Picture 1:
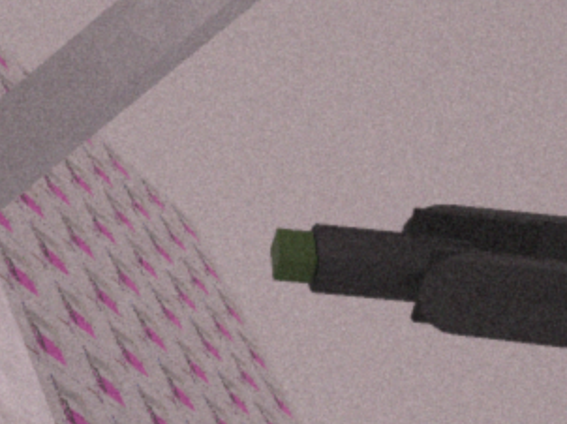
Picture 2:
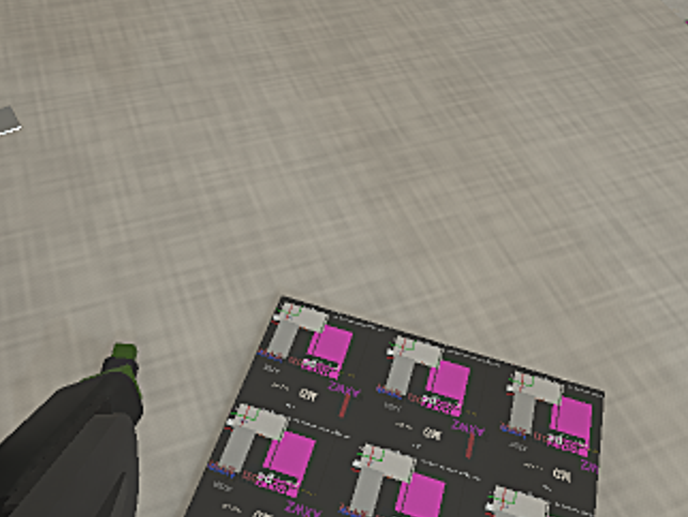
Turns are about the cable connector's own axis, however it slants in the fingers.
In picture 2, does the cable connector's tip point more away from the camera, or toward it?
Away

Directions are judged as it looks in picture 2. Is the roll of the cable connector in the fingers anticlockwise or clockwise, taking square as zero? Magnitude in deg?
17 degrees anticlockwise
